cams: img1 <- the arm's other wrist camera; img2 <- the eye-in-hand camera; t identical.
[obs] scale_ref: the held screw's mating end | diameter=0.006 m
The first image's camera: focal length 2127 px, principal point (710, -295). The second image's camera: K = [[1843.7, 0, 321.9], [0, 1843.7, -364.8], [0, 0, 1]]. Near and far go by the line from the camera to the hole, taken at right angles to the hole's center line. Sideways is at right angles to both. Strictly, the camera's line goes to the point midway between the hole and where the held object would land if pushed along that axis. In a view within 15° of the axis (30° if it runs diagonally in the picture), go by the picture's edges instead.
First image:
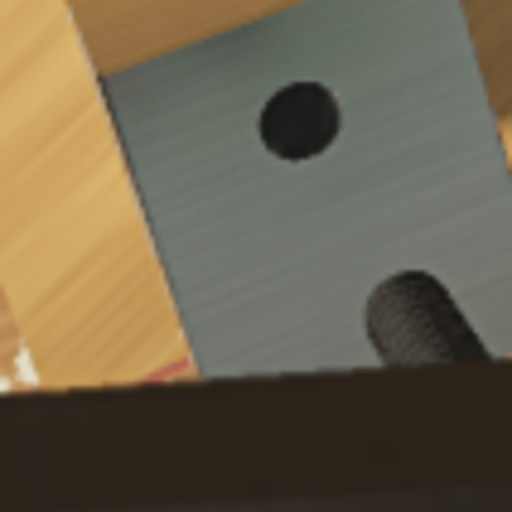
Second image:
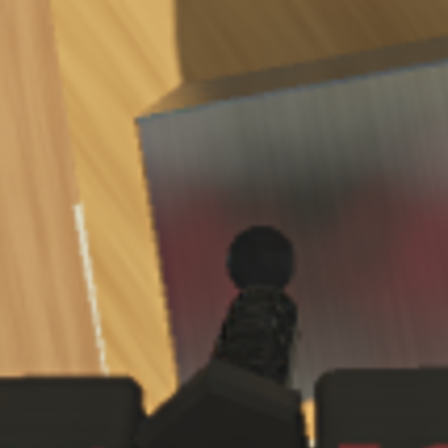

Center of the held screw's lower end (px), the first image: (405, 309)
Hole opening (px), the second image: (261, 261)
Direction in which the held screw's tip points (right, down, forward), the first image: [-0.39, -0.19, 0.90]
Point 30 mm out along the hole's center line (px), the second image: (241, 323)
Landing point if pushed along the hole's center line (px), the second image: (279, 259)
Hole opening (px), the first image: (300, 121)
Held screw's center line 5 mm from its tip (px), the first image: (426, 344)
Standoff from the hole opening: 30.4 mm
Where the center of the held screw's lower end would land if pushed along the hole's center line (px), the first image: (304, 140)
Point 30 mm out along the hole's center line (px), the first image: (399, 284)
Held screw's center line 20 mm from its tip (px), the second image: (248, 379)
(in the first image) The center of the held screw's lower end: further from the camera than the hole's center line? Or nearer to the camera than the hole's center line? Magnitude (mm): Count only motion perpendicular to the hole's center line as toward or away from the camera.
1.6 mm further
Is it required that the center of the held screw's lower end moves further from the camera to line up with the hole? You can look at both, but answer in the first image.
No
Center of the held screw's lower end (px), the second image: (263, 322)
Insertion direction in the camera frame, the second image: [0.02, 0.17, 0.98]
